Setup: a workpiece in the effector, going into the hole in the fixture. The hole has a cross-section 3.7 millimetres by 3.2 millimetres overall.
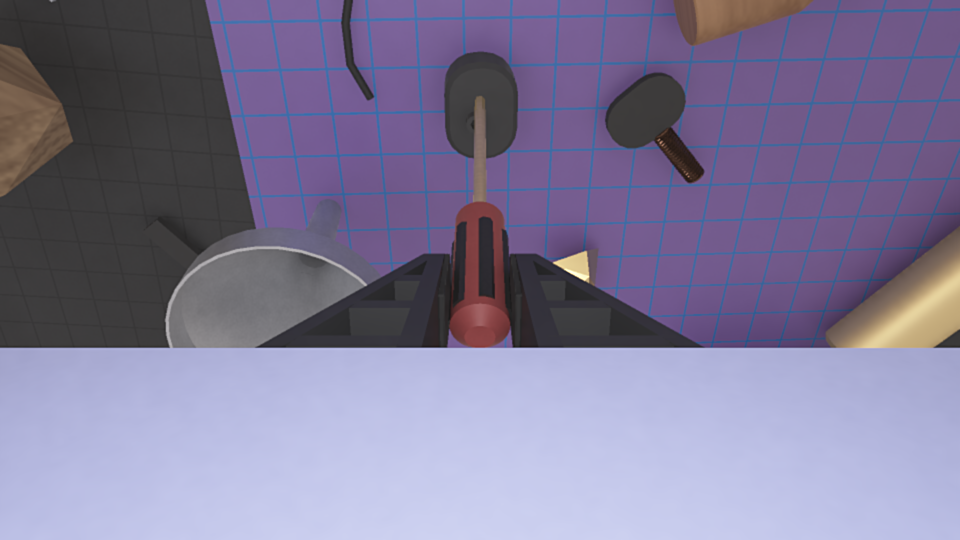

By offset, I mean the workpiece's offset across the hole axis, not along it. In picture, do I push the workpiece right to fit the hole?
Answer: No
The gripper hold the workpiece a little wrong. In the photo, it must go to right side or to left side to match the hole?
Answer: Left side
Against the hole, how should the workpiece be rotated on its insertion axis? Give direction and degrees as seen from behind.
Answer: Clockwise 8.9°
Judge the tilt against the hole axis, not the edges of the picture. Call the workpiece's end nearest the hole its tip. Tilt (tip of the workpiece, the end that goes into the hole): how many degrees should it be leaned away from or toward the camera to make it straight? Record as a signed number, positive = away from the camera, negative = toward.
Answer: 4.8°
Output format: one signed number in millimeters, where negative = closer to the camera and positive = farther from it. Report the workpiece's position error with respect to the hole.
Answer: -9.2
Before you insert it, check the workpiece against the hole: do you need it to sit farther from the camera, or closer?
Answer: Farther
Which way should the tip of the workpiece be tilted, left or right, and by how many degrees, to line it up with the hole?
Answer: Left, 3.0 degrees
